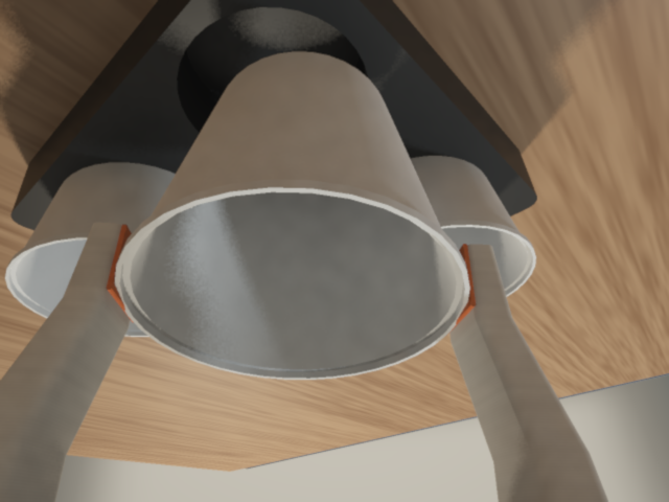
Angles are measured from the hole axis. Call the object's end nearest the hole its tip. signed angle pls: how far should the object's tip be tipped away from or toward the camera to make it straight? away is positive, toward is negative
-5°
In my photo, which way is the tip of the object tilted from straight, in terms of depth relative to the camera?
Away from the camera
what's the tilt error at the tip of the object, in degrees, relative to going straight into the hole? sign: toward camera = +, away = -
-5°
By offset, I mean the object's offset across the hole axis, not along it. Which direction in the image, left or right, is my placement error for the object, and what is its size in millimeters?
Right, 8.6 mm
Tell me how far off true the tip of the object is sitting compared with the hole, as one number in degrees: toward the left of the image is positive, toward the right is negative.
-4°
